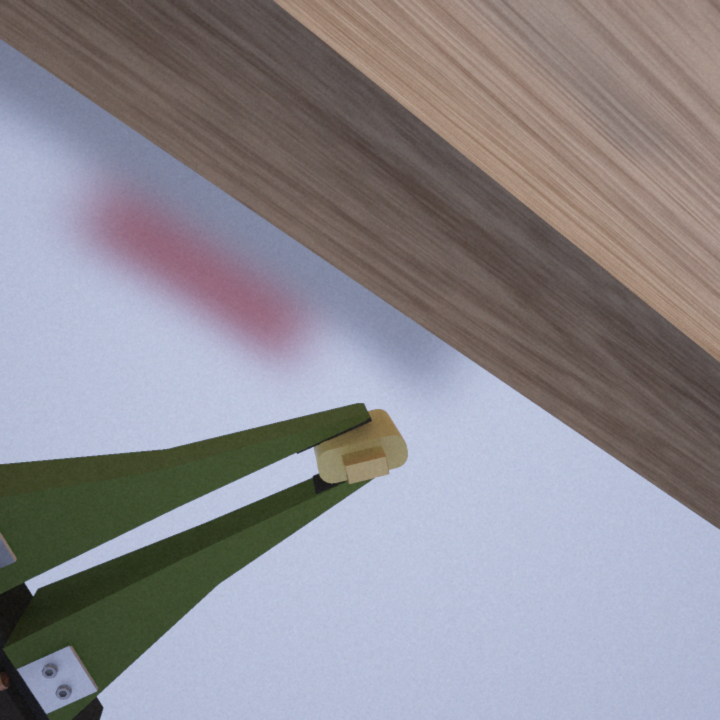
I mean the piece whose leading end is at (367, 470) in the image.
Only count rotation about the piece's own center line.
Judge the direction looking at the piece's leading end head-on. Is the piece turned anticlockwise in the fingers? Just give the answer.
No
